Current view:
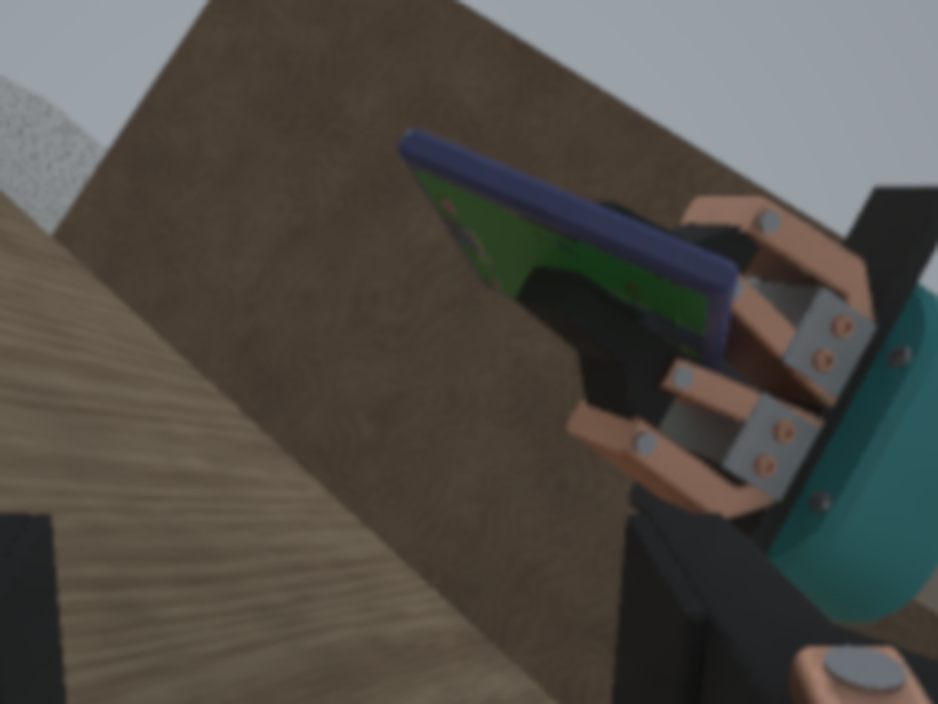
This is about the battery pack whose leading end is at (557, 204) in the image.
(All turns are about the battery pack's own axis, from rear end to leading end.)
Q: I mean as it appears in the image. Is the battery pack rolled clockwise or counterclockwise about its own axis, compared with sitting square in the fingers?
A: Counterclockwise
